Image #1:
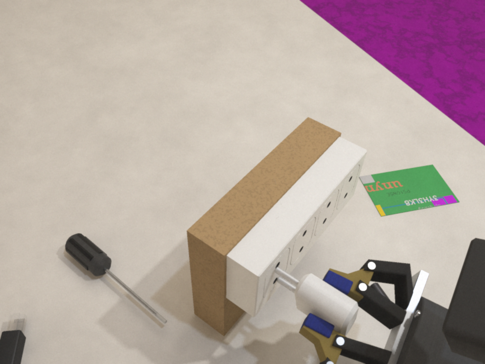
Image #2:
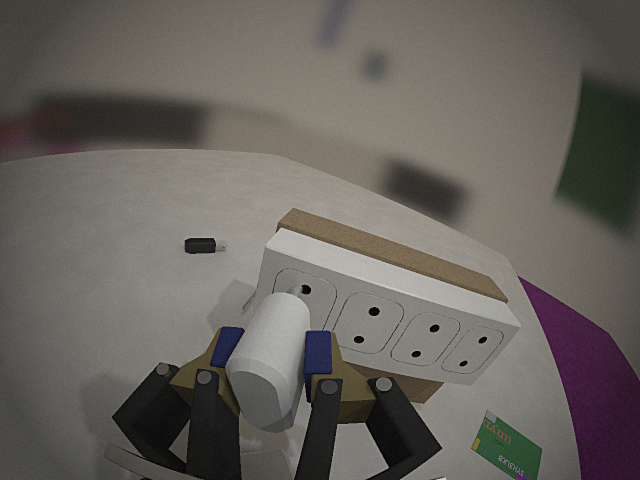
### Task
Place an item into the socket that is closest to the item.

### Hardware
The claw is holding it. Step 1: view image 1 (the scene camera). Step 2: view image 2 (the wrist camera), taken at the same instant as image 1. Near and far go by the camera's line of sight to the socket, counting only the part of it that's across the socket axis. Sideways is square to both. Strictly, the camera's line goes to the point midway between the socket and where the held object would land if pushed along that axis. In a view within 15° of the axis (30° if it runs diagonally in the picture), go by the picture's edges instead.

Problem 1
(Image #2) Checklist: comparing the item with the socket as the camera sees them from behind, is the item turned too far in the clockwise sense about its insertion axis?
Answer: No
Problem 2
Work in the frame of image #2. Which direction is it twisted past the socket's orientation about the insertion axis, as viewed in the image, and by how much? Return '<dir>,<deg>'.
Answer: counterclockwise,16
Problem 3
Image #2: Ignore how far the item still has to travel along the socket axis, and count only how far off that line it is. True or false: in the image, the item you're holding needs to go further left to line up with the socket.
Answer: False
